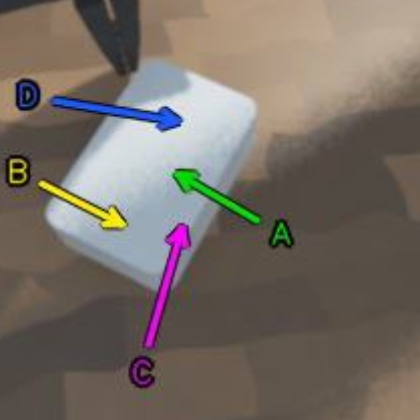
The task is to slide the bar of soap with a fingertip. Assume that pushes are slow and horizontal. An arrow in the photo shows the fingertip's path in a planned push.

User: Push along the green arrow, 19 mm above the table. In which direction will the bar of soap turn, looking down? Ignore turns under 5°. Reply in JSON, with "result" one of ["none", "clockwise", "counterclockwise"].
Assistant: {"result": "none"}

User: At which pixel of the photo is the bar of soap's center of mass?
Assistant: [158, 171]

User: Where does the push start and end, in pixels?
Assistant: From [257, 220] to [177, 174]
